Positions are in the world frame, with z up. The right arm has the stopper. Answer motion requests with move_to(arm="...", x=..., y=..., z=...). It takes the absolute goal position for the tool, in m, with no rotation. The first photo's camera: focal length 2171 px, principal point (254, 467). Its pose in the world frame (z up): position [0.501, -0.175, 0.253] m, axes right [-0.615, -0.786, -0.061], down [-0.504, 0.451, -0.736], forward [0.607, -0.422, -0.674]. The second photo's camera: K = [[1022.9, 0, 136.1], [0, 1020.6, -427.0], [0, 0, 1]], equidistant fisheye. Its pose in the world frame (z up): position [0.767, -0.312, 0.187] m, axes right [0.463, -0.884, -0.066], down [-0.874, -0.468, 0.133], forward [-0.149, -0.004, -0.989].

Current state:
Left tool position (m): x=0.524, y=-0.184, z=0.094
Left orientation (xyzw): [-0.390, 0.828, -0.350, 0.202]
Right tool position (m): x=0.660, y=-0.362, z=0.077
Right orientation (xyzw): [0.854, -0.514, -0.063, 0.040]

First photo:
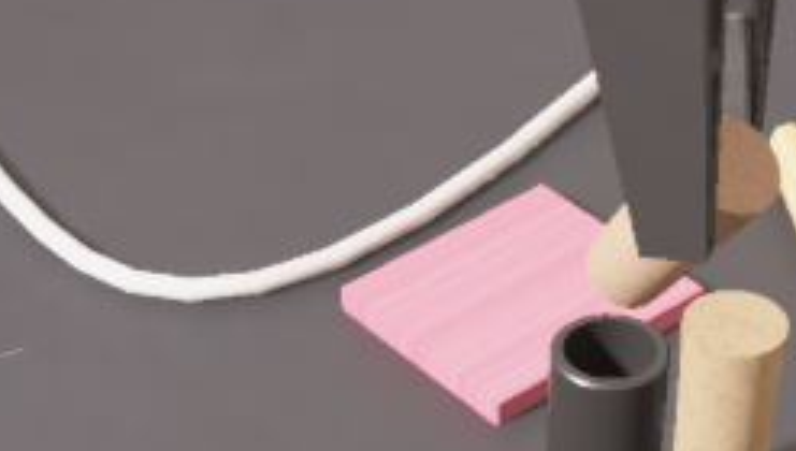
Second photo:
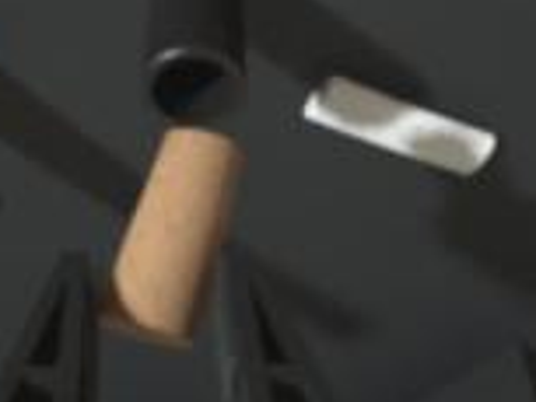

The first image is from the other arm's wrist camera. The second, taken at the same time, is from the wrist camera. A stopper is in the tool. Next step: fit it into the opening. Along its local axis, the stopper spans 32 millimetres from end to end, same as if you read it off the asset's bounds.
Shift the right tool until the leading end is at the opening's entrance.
move_to(arm="right", x=0.660, y=-0.360, z=0.064)

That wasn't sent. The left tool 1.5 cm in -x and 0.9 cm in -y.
move_to(arm="left", x=0.509, y=-0.193, z=0.094)
